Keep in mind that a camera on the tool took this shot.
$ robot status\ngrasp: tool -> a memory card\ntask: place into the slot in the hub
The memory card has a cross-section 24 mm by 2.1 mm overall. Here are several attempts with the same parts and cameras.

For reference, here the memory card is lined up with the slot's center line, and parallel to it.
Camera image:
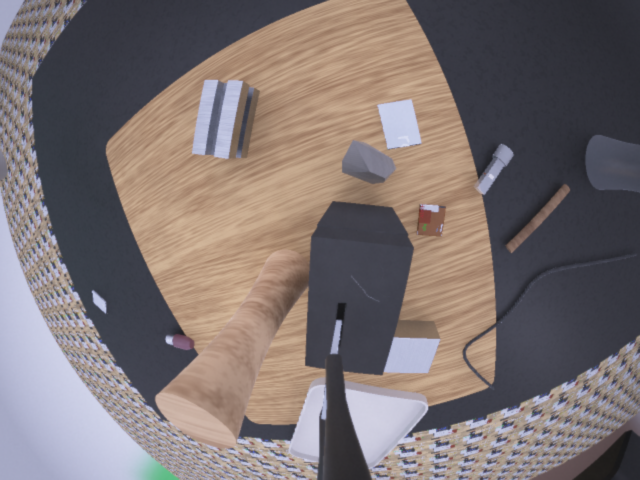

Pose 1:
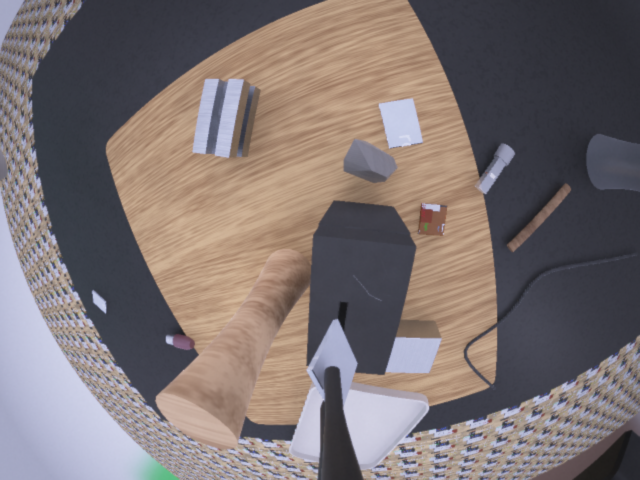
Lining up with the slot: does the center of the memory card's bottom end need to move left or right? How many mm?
Left, 3.2 mm

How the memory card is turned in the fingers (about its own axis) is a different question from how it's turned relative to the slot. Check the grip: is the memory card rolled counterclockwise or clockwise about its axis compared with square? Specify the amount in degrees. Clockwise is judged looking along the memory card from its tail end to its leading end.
Counterclockwise, 28°

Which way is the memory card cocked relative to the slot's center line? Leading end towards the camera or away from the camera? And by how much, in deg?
Away, 3°

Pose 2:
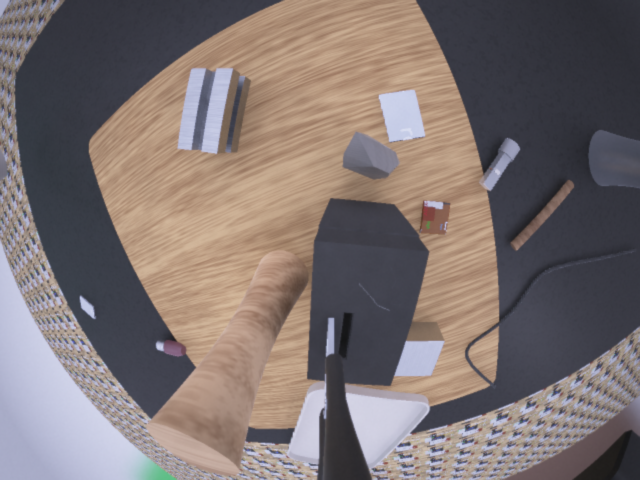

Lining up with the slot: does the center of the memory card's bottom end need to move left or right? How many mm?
Right, 6.3 mm

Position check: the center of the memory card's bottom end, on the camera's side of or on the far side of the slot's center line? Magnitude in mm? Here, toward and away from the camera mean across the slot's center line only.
Far side, 1.3 mm

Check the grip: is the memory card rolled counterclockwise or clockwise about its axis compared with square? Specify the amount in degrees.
Counterclockwise, 1°

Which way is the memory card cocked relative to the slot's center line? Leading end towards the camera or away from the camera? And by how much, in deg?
Towards, 2°

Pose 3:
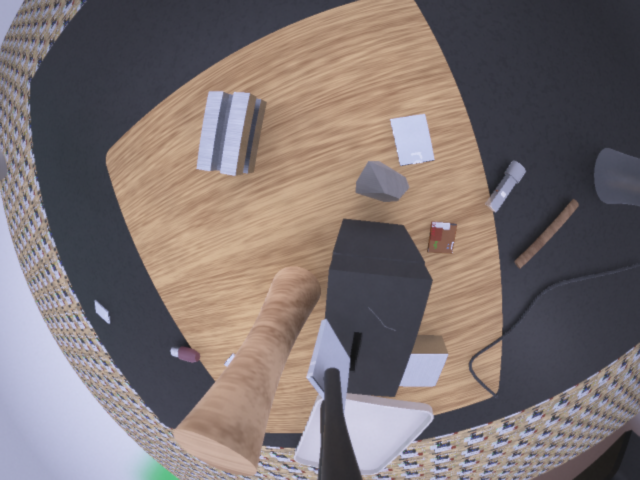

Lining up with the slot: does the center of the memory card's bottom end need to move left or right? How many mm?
Right, 8.4 mm

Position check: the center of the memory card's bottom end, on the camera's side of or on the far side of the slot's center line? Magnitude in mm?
Camera's side, 11.7 mm

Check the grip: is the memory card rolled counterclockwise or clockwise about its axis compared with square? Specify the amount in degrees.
Counterclockwise, 30°

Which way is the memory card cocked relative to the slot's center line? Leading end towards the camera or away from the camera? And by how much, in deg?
0°

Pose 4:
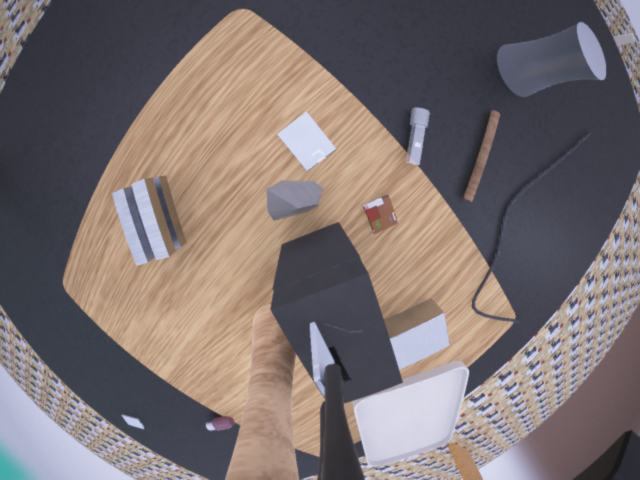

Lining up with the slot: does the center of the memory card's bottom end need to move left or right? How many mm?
Right, 5.7 mm

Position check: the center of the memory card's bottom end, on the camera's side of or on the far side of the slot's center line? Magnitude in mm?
Camera's side, 18.1 mm

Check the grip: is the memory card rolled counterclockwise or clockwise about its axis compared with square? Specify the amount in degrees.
Counterclockwise, 24°

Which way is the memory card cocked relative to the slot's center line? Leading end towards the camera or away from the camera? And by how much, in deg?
0°

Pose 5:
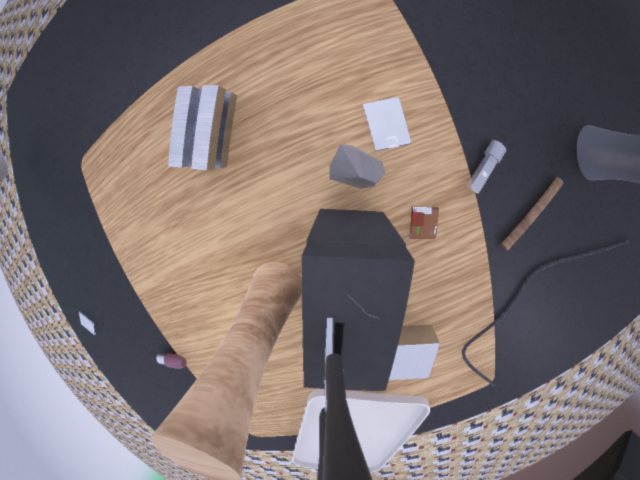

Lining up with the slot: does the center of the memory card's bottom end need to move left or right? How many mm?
Right, 3.3 mm

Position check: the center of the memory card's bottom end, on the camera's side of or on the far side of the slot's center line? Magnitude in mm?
Camera's side, 4.3 mm

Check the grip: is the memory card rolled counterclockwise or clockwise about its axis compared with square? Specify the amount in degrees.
Counterclockwise, 5°

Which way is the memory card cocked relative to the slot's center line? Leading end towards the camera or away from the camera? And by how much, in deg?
Towards, 3°

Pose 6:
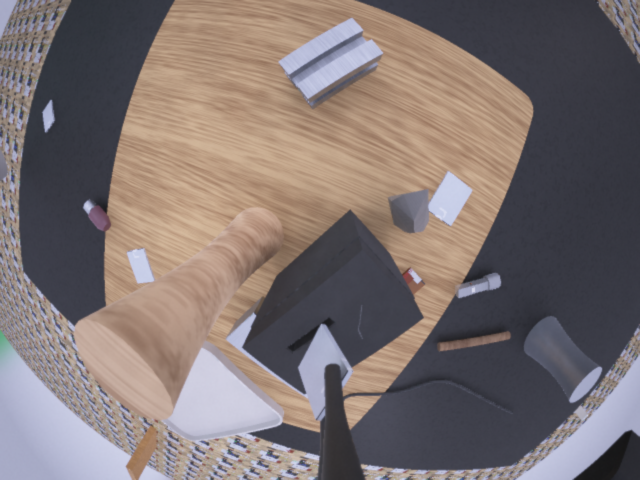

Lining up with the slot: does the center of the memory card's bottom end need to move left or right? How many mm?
Left, 1.2 mm

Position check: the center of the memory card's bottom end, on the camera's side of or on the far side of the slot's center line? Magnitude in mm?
Far side, 3.2 mm

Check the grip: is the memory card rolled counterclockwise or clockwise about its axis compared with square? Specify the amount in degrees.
Clockwise, 24°

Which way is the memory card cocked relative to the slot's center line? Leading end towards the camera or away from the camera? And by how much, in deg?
Away, 8°

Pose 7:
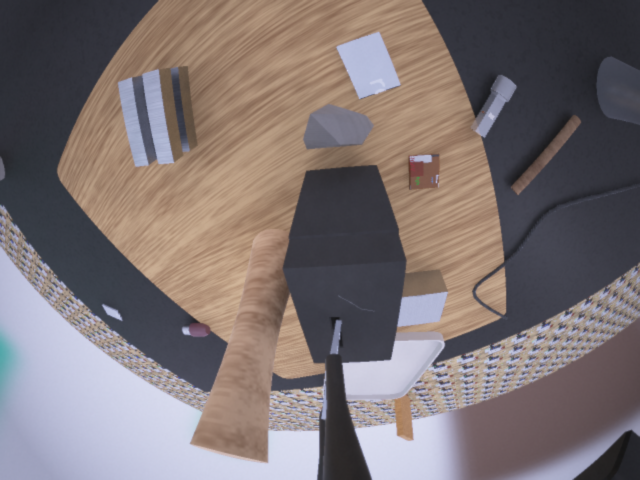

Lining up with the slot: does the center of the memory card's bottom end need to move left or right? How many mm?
Right, 0.3 mm

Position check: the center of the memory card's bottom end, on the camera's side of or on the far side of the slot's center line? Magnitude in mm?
Camera's side, 2.2 mm

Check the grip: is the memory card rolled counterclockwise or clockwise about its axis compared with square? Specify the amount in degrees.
0°

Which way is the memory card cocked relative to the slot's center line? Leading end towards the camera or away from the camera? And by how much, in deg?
Away, 20°
